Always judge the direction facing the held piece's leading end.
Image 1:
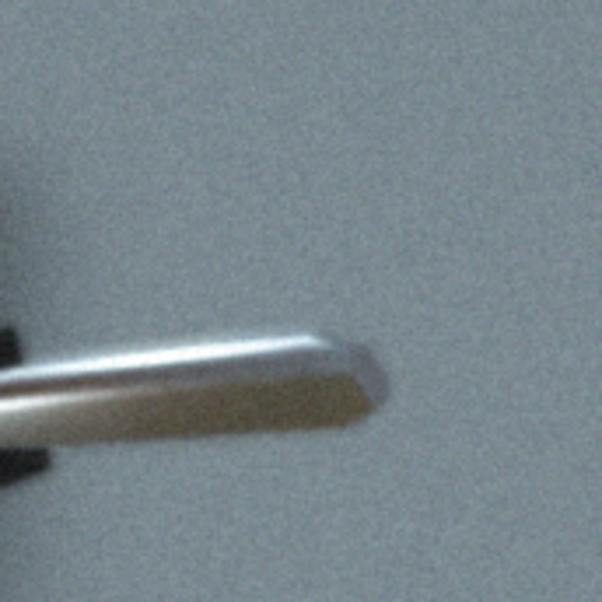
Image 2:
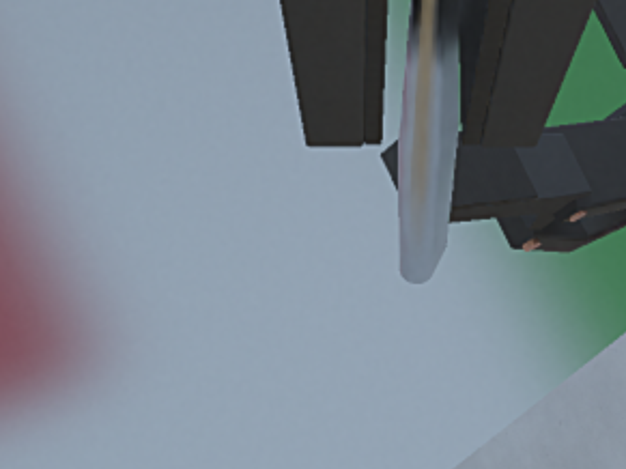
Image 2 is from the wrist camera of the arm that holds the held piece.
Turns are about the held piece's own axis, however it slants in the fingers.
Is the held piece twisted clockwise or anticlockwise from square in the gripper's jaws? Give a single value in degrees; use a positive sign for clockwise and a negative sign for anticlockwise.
-26
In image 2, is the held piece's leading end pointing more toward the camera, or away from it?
Away
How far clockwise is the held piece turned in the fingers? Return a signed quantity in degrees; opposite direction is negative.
-26
